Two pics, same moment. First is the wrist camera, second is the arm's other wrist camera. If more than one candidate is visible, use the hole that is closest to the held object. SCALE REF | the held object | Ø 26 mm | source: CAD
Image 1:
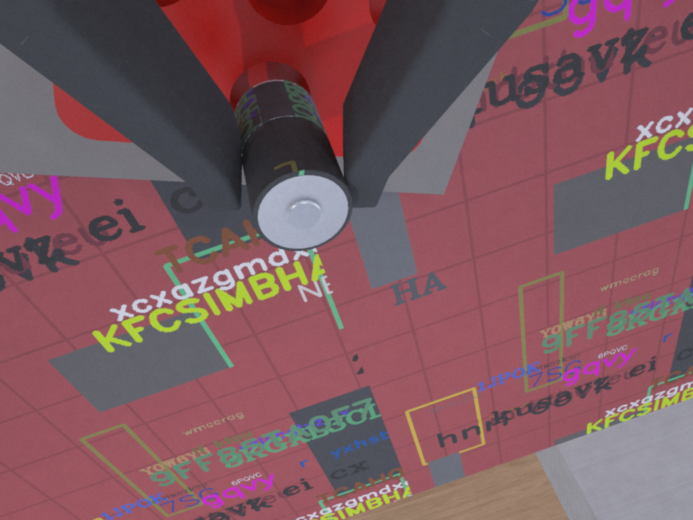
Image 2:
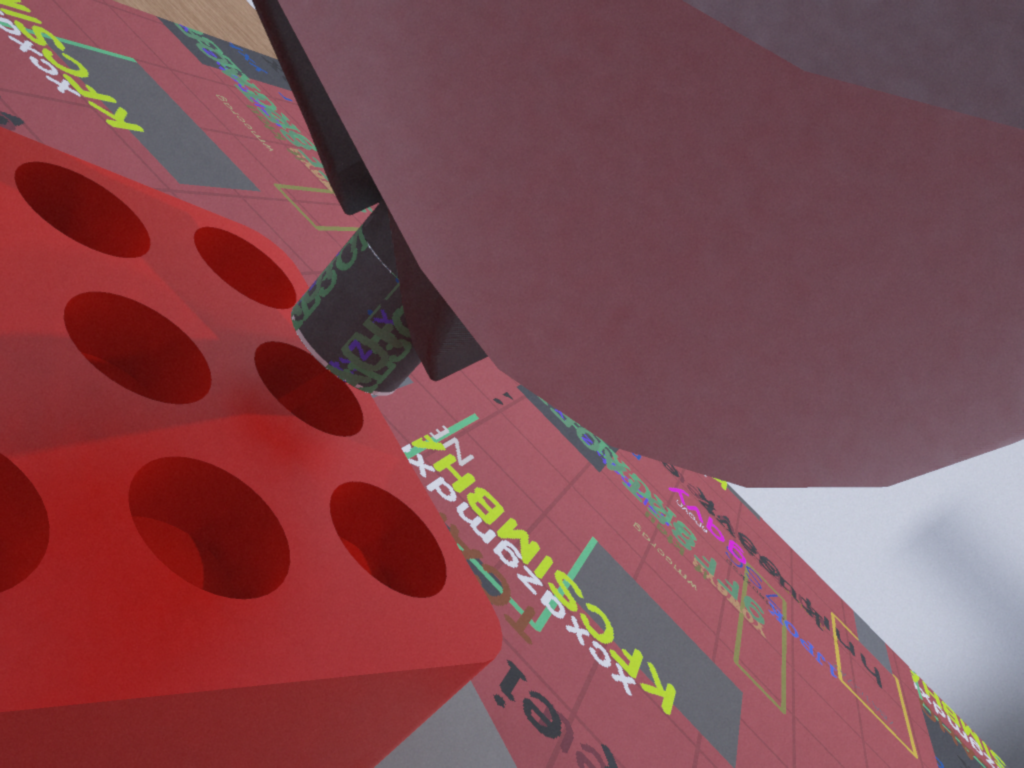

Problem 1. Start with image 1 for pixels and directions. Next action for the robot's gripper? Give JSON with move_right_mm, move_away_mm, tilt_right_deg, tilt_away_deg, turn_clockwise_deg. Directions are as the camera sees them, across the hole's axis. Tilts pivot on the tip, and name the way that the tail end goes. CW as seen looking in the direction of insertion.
{"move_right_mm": 0.0, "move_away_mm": -0.2, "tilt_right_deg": 0, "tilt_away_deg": 0, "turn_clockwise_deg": 0}
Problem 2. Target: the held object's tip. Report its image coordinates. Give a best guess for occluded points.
(275, 117)
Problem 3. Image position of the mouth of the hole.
(270, 100)
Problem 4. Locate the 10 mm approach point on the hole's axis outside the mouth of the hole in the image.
(275, 115)
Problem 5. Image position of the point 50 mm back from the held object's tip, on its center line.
(303, 213)
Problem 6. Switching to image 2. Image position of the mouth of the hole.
(310, 387)
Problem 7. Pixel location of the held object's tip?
(344, 349)
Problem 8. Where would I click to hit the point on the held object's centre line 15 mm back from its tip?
(391, 296)
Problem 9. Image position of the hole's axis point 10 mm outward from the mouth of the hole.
(340, 353)
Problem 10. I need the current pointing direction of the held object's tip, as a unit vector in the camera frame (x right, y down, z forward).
[-0.66, 0.69, 0.30]
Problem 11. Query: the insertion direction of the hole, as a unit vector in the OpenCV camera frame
[-0.66, 0.69, 0.31]
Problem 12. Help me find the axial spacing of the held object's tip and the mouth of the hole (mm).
11.3 mm
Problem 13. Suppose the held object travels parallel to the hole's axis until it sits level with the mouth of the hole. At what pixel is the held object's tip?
(311, 387)
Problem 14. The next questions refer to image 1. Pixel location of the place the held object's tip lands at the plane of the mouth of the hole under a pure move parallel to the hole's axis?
(270, 101)
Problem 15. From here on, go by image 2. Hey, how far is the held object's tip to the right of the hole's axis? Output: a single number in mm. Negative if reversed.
0.1
